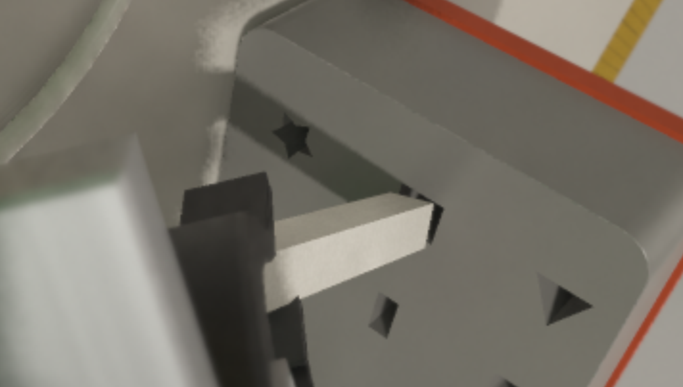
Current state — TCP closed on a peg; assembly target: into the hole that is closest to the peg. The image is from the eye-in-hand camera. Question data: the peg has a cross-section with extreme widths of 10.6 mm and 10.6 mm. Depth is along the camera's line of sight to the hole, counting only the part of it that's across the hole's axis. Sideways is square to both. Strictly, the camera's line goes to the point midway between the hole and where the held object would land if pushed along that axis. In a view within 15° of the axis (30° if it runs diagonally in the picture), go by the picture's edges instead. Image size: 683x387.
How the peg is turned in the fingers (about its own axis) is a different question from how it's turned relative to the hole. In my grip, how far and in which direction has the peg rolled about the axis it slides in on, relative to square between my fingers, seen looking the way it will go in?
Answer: 15° clockwise

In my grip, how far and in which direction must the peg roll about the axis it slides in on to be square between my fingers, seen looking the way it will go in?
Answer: 15° counterclockwise

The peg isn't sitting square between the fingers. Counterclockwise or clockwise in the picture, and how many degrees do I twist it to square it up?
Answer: Counterclockwise, 15°

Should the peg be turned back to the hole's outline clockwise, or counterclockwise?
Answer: clockwise

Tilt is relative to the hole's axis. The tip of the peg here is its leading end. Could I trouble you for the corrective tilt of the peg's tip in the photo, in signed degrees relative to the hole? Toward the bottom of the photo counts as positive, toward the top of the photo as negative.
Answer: -8°

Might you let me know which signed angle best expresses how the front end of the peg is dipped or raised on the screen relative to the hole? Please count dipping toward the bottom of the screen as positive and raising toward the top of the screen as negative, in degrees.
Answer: +8°

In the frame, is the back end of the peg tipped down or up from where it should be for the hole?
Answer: up

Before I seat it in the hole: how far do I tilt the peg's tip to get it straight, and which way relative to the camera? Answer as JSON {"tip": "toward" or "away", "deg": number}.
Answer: {"tip": "toward", "deg": 24}
